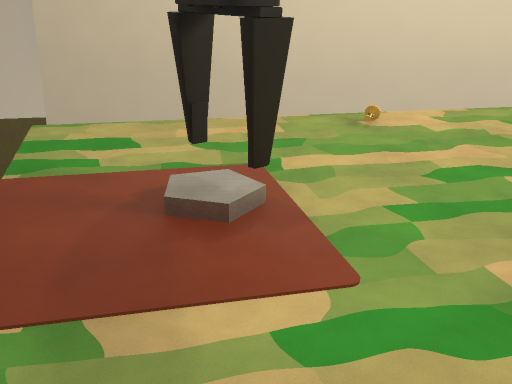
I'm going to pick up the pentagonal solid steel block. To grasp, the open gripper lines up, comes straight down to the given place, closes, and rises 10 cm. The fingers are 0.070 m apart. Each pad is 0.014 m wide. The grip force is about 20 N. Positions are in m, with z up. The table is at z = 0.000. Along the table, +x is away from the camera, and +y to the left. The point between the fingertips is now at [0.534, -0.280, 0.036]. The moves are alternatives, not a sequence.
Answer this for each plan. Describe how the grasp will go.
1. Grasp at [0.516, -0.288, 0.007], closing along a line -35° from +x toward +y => It's held firmly, and lifts cleanly.
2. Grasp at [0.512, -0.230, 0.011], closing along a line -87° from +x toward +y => A finger hits the pentagonal solid steel block on the way in.
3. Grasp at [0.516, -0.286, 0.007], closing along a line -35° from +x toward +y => It's held firmly, and lifts cleanly.
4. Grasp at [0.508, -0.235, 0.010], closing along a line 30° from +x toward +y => It slips out as the fingers close.
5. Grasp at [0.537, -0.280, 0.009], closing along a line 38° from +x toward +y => It's held firmly, and lifts cleanly.
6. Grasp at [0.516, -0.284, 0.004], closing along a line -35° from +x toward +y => It's held firmly, and lifts cleanly.
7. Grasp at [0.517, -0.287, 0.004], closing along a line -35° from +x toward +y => It's held firmly, and lifts cleanly.
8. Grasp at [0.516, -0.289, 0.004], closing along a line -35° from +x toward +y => It's held firmly, and lifts cleanly.
